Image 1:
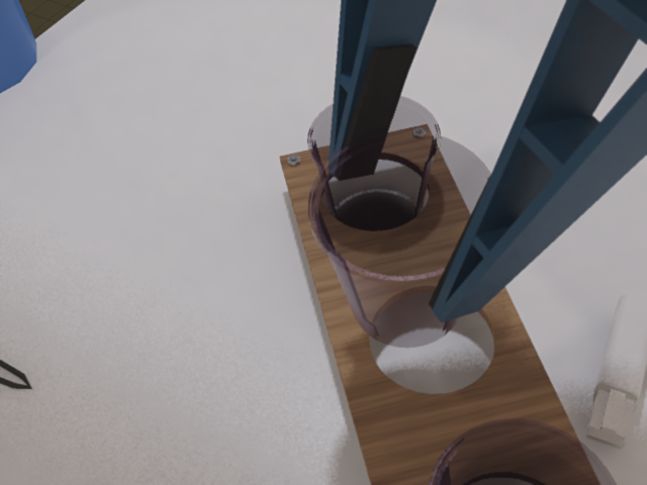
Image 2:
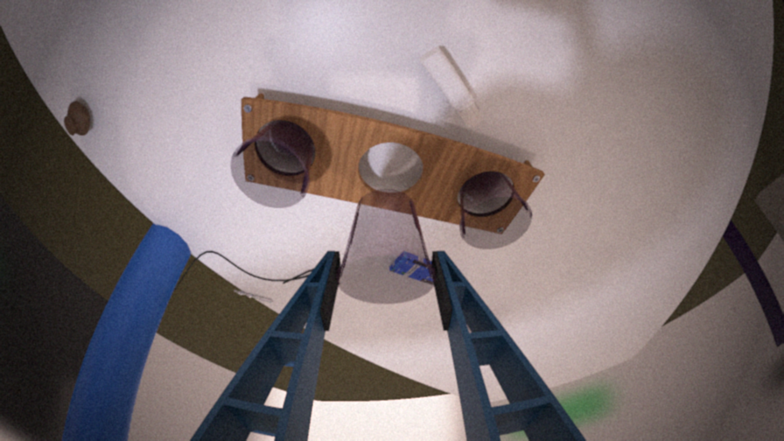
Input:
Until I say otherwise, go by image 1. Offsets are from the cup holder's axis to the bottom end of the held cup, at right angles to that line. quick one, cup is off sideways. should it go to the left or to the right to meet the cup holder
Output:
to the right

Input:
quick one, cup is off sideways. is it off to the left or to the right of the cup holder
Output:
to the left

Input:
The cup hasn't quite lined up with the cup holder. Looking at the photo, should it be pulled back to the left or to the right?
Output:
It should be pulled back to the right.

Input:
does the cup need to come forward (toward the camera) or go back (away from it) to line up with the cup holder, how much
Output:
back, 3.5 mm

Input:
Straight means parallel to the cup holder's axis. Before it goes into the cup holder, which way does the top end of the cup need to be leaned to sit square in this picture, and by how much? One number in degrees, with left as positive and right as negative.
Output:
-2°

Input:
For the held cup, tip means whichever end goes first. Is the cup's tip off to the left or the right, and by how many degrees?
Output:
The right, 2°

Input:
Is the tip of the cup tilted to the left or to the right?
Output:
The tip is tilted to the right.

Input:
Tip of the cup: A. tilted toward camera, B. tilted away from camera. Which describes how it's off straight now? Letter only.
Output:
B

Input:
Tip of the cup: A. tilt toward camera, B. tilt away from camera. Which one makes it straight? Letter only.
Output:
A

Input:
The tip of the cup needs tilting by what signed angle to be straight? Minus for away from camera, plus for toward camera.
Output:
+4°
